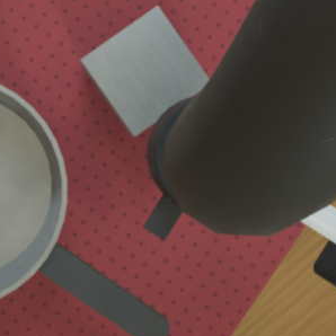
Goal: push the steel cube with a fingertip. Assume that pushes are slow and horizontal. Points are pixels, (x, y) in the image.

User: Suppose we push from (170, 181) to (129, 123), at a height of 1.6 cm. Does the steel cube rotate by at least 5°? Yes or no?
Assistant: Yes
